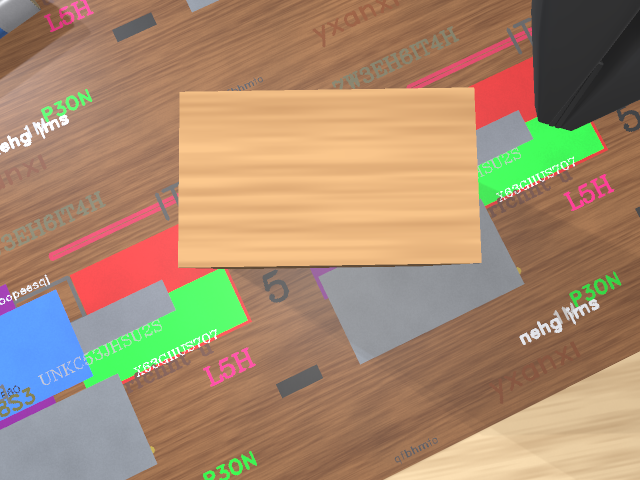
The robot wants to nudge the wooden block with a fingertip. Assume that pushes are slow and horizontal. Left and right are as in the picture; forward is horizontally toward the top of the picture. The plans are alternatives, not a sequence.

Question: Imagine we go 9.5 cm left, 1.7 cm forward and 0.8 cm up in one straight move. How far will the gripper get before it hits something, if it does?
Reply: About 2.2 cm

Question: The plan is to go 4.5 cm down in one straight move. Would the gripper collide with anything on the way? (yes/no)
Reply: no

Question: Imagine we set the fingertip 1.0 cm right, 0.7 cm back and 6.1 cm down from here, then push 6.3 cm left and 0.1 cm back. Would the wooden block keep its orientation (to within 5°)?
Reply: No
